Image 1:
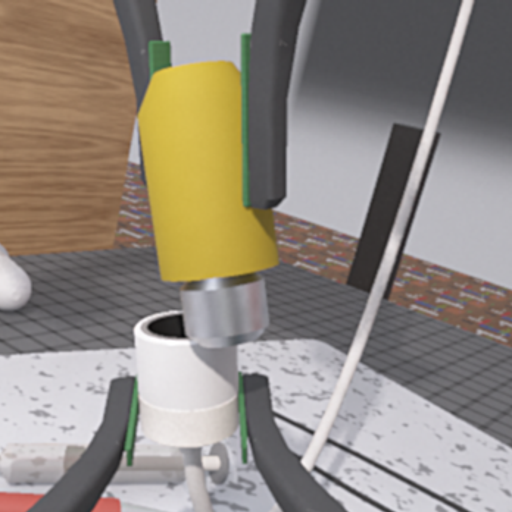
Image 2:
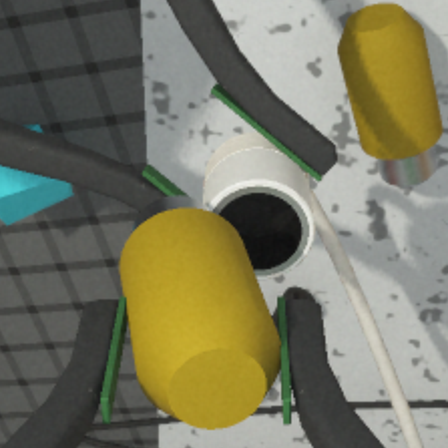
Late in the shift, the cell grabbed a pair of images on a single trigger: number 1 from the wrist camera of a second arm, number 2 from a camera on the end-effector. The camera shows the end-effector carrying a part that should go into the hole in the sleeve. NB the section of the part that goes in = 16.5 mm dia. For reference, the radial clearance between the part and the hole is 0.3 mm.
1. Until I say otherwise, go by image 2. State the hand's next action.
Tilt the part's rear end 11° to the left, pivoting on its tip. Shift the part 16 mm to the right and 1 mm away from the viewer. Then push it straight in.
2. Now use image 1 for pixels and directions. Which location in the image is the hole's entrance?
[185, 325]
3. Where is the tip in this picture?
[229, 340]
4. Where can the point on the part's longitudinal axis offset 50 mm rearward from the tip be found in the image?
[194, 78]
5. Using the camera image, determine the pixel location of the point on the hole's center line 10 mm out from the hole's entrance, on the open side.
[184, 280]
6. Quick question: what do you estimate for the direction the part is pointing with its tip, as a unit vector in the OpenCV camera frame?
[0.14, 0.97, 0.19]
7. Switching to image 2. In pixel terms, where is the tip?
[173, 228]
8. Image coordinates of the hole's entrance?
[257, 232]
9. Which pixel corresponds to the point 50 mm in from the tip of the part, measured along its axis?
[215, 383]
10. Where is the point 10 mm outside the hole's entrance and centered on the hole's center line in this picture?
[258, 257]
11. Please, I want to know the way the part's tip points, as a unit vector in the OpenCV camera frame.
[-0.14, -0.48, 0.87]
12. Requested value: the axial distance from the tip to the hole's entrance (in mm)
1 mm
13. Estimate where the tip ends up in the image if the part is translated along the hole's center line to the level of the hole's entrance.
[173, 225]
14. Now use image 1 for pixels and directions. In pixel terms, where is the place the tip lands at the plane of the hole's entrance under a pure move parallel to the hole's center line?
[229, 346]
